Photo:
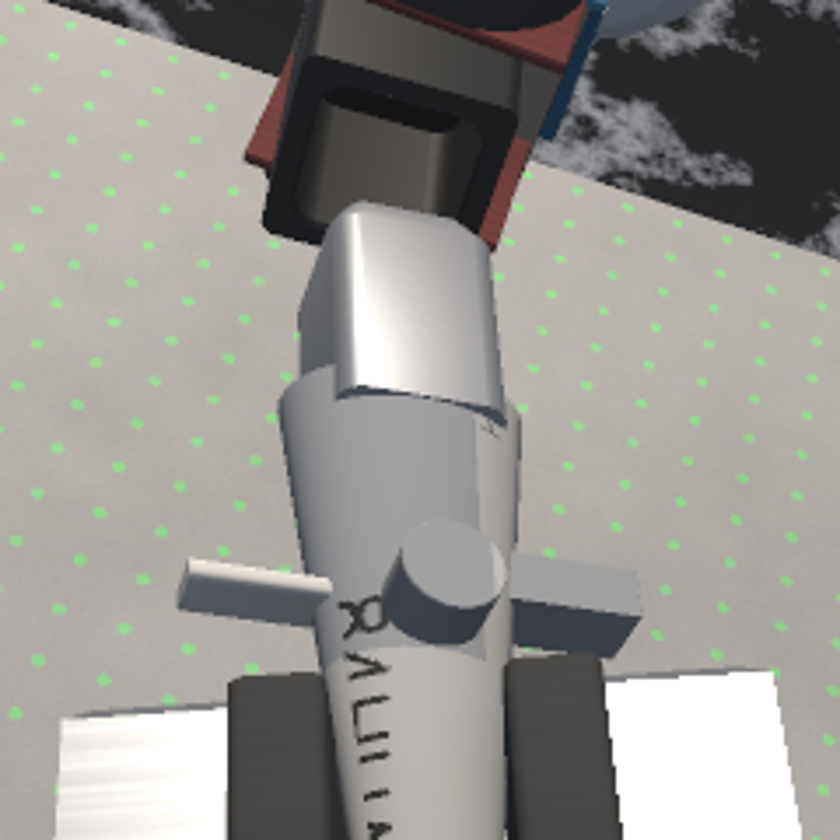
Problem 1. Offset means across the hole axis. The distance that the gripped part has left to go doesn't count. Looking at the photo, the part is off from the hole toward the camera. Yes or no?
No
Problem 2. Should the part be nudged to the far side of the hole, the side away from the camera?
No
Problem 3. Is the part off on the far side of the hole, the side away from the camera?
Yes
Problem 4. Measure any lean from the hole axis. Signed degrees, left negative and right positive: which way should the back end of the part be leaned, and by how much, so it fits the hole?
-7.7°
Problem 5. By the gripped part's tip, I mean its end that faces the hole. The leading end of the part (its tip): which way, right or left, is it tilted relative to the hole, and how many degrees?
Left, 7.7°
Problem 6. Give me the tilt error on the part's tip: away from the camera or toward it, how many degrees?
Toward the camera, 6.2°
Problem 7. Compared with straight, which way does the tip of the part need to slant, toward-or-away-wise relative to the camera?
Away from the camera
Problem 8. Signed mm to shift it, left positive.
1.1 mm
